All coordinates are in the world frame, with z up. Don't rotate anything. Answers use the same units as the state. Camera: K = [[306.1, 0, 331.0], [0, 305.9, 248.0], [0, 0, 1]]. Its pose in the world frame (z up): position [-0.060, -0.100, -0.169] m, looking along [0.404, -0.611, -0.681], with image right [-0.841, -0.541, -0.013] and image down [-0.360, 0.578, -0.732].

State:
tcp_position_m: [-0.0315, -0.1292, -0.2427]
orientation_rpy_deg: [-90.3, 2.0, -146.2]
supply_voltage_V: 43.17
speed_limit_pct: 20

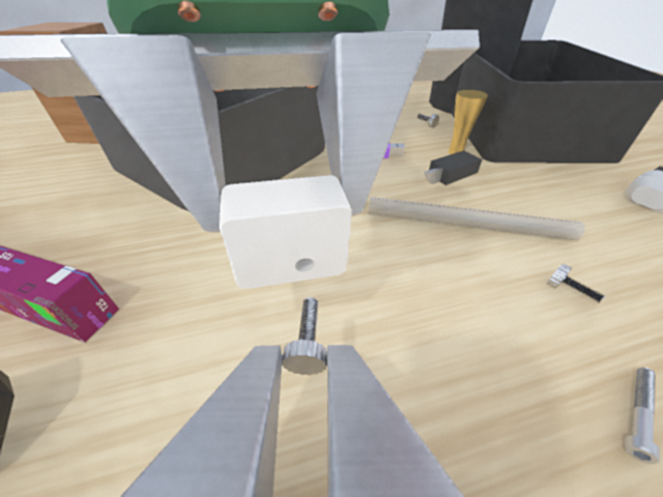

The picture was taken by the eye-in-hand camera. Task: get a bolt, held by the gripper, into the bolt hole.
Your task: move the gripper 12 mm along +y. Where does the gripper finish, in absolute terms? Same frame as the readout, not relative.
[-0.0315, -0.1172, -0.2427]

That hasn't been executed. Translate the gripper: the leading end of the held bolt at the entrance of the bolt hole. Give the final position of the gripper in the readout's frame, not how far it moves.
[-0.0247, -0.1360, -0.2362]

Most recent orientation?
[-90.3, 2.0, -146.2]
